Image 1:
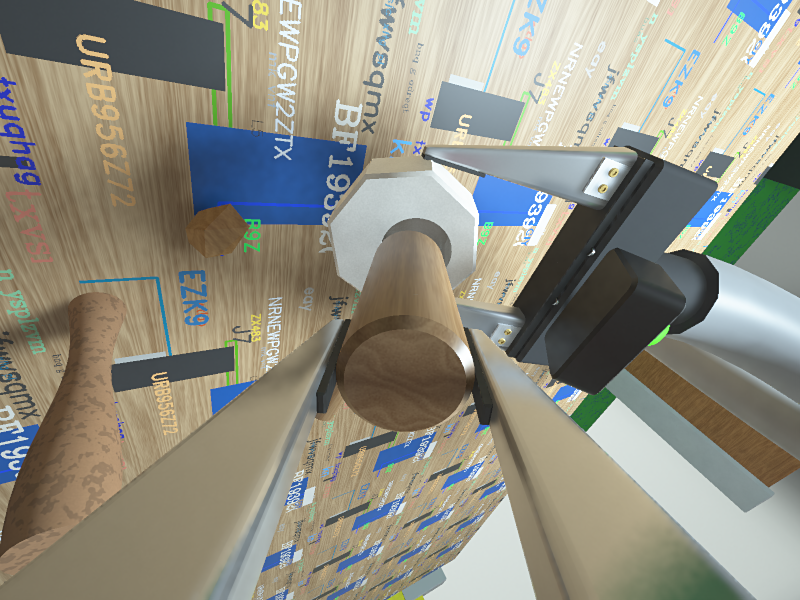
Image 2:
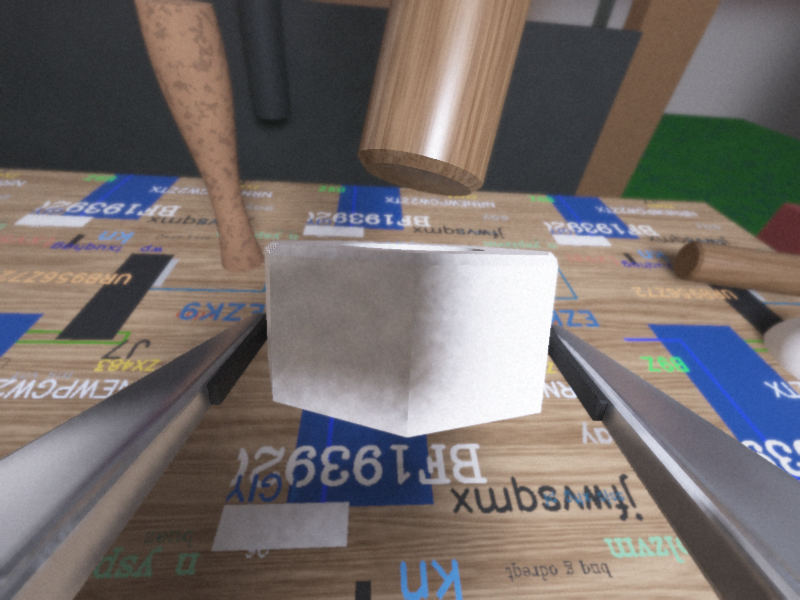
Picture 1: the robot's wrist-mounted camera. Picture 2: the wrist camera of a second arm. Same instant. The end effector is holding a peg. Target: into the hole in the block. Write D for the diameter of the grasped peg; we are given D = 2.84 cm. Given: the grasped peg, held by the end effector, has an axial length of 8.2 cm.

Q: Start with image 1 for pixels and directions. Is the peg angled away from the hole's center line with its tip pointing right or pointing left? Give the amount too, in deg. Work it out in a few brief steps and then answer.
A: Tip at (408, 264)
50 mm back along its center line: (406, 315)
If it were straight, that would be at (402, 344)
The difference has a component of 2.6 px right
At about 3.47 px/mm, that's 2.6 / 3.47 = 0.7 mm
Its back end leans asin(0.7 / 50) = 1° that way, so its tip points left
=> 1 deg left
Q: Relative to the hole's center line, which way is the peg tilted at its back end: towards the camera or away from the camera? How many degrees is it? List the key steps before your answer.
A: Tip at (408, 264)
50 mm back along its center line: (406, 315)
If it were straight, that would be at (402, 344)
The difference has a component of 26.8 px towards the camera
At about 2.71 px/mm, that's 26.8 / 2.71 = 9.9 mm
Its back end leans asin(9.9 / 50) = 11° that way, so its tip points away from the camera
=> 11 deg towards
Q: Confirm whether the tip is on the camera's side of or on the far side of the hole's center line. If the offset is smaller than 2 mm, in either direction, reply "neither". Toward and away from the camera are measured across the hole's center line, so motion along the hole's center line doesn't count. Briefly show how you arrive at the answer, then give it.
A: Image 1: tip at (408, 264), hole at (415, 252)
Image 2: tip at (417, 181), hole at (412, 246)
Let g be the gap along the axis, d the offset away from image 1's camera, and s the offset to the right in image 1
s ≈ -3.0 mm
In image 1 it looks 5.0 mm out along the axis: 0.44 g + 0.9 d + 0.02 s = 5.0
In image 2 it looks 14.7 mm out along the axis: 1.0 g - 0.01 d - 0.03 s = 14.7
Solving: g = 14.6 mm, d = -1.5 mm
=> neither
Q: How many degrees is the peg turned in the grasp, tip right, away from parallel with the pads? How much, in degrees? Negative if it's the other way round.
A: 0
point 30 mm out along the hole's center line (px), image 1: (414, 287)
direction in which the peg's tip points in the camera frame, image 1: [0.03, -0.38, 0.92]
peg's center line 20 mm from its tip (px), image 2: (439, 88)
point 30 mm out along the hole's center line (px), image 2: (418, 101)
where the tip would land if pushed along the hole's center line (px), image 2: (414, 246)
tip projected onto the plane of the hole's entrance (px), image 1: (409, 248)
